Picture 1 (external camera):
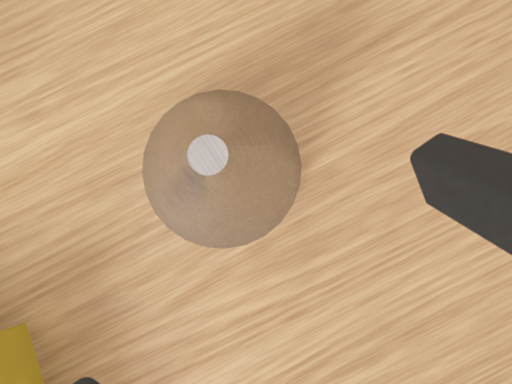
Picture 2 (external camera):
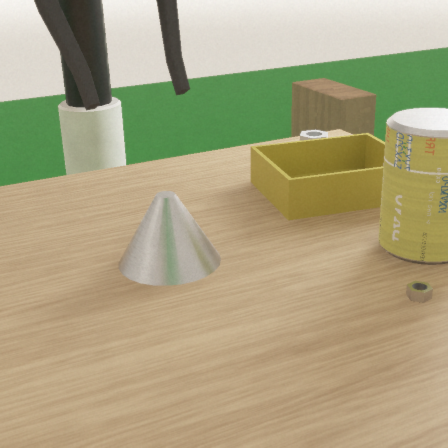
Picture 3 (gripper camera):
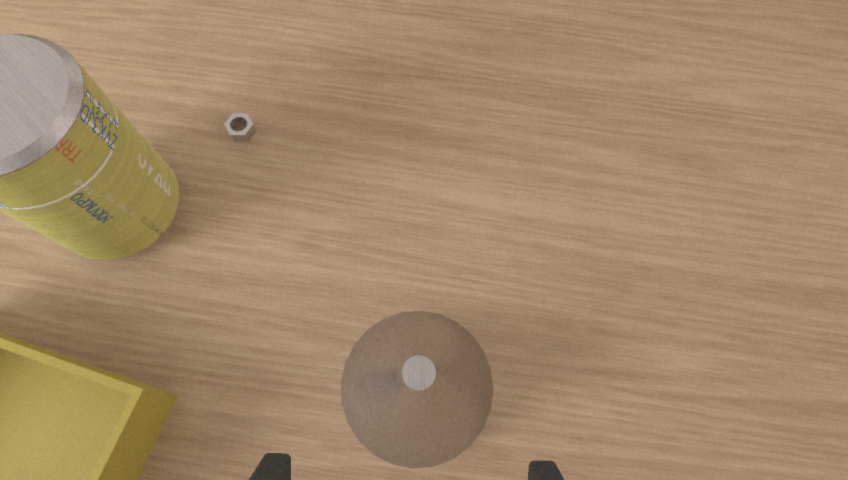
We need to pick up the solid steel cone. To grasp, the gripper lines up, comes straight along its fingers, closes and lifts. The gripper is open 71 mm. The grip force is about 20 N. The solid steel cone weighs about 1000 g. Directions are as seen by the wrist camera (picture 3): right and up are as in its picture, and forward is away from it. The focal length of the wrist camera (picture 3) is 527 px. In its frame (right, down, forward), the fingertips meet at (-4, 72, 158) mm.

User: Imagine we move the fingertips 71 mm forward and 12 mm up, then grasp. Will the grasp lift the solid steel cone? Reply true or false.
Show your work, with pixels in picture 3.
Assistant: Open fingertips: (331, 375) and (494, 380)
Their height above the table: 65 mm
Way in: clear.
Between the pads: nothing. They close 3 mm short of it.
Answer: false
